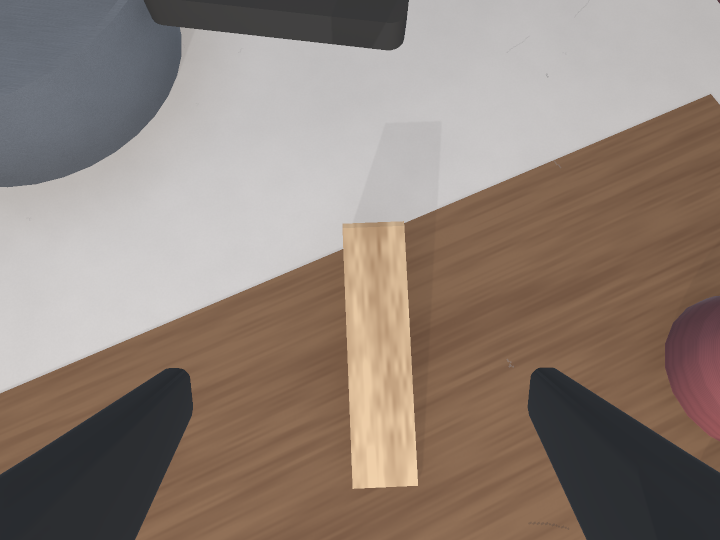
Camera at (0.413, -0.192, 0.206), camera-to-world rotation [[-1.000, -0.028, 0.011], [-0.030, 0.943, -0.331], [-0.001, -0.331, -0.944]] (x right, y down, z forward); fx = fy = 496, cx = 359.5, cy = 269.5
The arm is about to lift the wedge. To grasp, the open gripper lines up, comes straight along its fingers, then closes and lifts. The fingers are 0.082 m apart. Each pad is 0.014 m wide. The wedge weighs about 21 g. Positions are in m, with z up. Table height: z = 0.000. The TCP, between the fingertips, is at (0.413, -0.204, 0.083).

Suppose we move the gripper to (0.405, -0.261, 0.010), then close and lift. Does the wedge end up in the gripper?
Yes.

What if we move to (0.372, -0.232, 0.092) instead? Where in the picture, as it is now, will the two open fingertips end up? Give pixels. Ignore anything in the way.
(365, 273) and (701, 272)

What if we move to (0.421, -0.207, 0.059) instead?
(190, 389) and (473, 389)
